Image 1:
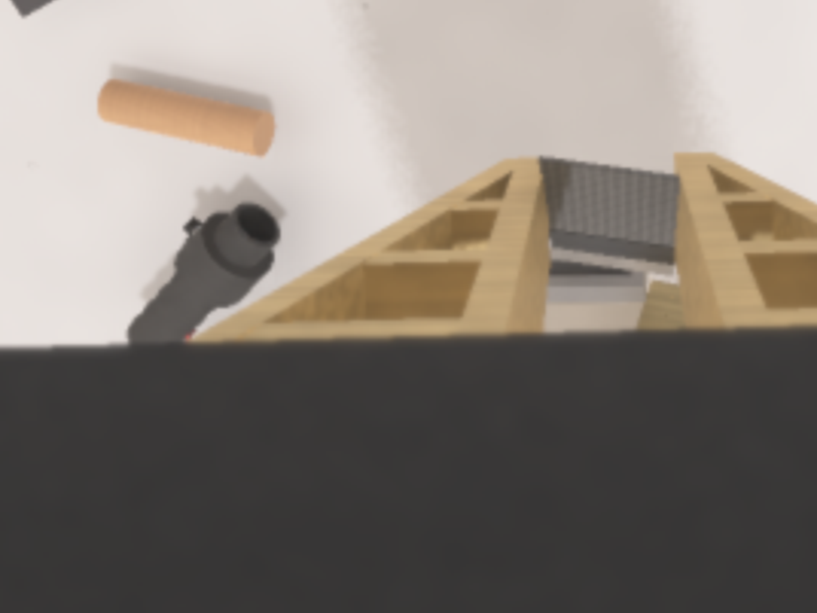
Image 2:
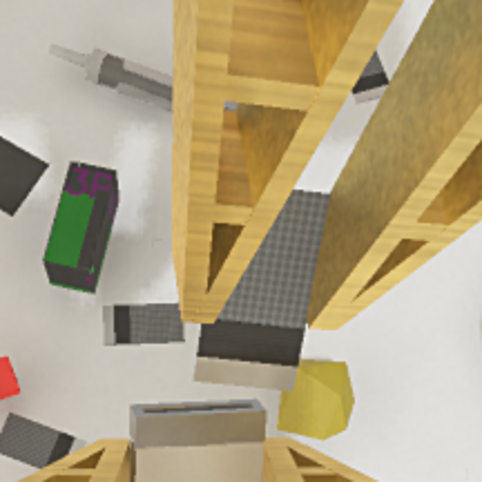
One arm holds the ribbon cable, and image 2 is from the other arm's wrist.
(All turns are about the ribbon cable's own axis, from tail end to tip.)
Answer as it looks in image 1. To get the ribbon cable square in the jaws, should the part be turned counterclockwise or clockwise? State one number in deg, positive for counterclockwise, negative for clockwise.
10.5
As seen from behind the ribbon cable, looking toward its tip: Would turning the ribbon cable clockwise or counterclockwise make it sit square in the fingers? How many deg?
10.5 degrees counterclockwise
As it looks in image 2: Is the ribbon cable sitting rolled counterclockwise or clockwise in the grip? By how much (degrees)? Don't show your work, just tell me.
10.5 degrees clockwise
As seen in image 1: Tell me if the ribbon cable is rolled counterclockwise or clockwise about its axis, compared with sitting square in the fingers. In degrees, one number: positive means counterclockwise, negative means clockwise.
-10.5
